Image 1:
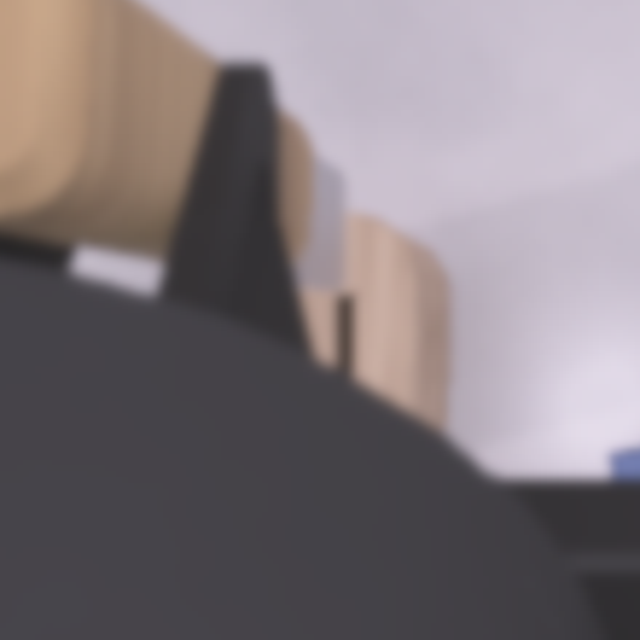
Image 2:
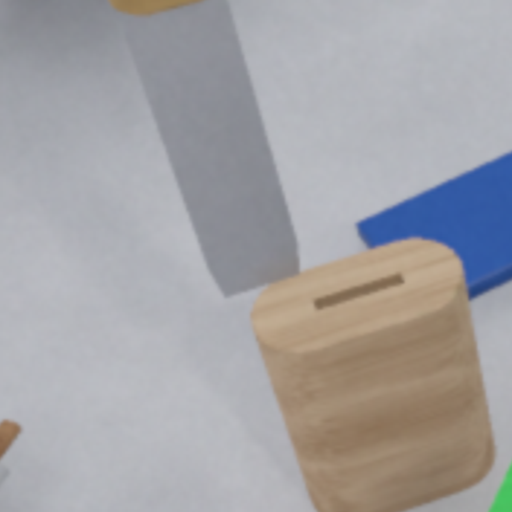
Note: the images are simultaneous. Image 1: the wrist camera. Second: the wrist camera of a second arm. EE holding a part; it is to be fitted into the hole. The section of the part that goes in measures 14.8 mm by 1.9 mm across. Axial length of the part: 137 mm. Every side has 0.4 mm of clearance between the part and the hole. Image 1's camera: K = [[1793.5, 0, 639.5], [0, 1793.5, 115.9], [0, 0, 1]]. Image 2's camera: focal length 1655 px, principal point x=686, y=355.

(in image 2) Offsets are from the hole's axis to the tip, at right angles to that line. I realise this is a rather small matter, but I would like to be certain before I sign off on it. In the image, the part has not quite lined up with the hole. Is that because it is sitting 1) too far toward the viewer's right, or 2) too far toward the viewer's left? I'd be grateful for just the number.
2

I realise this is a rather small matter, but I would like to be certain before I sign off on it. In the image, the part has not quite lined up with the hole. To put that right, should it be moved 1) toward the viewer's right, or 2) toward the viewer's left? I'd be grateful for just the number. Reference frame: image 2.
1

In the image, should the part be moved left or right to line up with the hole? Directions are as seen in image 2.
Right
